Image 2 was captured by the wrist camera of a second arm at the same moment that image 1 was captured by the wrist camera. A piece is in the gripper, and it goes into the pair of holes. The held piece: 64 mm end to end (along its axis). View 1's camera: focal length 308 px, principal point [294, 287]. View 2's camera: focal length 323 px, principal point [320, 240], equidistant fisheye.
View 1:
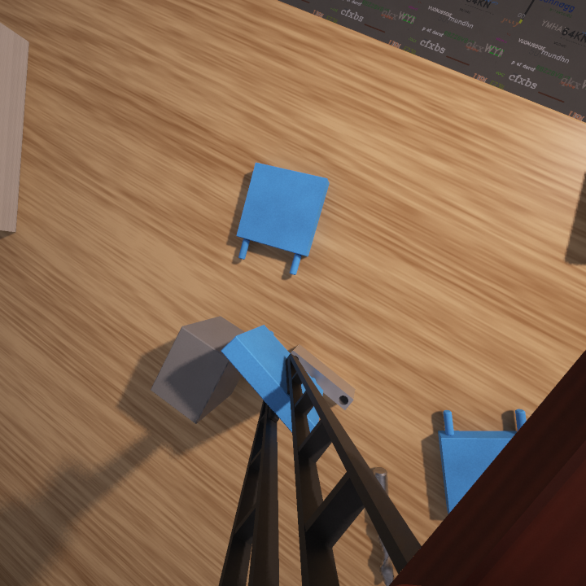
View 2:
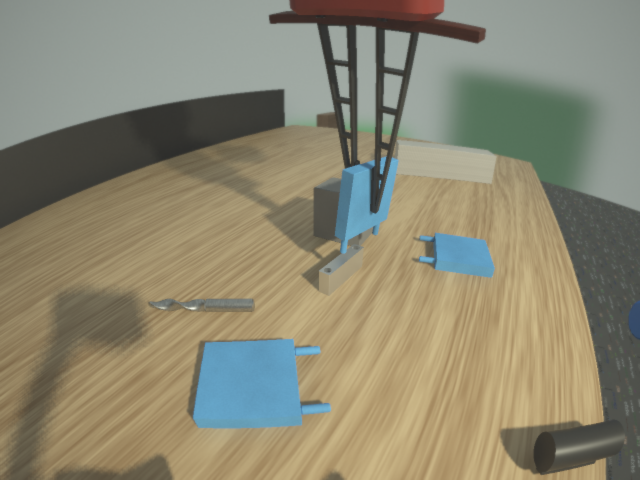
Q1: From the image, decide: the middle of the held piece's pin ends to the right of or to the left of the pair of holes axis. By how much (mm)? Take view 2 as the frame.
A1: 11.6 mm right
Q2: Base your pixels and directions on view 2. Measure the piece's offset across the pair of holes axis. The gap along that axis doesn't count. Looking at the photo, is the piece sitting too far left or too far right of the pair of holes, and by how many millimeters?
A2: Too far right, 11.6 mm
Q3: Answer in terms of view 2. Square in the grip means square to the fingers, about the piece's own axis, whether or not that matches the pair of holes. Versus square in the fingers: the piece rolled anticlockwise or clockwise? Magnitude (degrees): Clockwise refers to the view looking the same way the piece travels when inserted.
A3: 10 deg clockwise
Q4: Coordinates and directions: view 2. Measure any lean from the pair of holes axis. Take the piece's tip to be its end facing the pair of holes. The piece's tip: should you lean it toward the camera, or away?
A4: toward
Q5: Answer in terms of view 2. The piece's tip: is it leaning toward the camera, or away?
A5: away
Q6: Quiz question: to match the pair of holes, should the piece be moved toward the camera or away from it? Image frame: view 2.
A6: Toward it
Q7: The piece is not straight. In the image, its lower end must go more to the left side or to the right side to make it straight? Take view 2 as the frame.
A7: right
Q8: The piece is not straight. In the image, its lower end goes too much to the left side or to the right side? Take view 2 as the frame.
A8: left
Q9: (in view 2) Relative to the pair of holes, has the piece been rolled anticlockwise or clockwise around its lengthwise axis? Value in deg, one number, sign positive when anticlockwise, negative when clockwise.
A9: -10
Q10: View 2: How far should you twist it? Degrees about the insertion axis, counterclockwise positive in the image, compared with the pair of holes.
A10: +10
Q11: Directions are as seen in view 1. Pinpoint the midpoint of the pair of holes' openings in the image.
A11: [318, 379]
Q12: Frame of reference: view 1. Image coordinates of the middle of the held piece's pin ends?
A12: [291, 357]
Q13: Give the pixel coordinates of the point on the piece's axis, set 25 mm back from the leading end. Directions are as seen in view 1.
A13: [284, 366]
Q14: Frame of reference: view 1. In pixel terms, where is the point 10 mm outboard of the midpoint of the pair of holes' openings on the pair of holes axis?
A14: [315, 385]
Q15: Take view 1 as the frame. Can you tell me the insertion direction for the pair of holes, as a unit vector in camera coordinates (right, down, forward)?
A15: [0.25, -0.04, 0.97]
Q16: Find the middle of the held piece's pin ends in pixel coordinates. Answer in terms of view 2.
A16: [359, 242]
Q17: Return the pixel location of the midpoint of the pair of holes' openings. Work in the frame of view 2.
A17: [342, 258]
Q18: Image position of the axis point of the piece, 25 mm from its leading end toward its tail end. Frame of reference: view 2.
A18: [364, 214]
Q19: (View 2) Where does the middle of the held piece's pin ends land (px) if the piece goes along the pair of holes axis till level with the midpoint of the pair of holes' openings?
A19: [359, 246]
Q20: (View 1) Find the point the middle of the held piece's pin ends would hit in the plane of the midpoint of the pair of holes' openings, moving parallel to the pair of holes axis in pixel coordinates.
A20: [292, 355]
